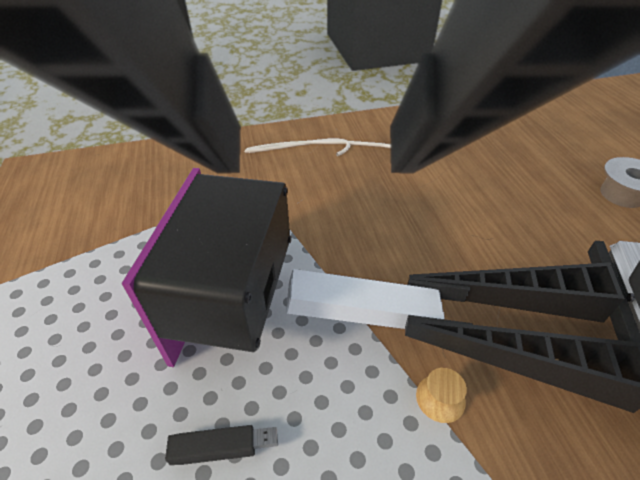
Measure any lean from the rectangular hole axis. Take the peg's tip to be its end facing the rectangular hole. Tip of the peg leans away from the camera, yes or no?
No
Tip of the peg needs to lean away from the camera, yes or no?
Yes
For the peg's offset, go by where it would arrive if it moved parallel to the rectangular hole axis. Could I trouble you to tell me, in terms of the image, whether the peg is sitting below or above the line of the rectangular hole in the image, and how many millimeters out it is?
Below, 1 mm
